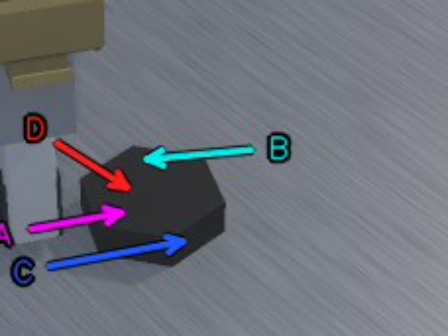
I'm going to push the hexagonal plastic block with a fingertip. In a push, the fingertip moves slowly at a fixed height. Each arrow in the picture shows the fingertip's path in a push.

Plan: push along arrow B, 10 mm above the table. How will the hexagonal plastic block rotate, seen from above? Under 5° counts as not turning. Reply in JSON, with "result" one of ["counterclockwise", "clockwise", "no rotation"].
{"result": "counterclockwise"}
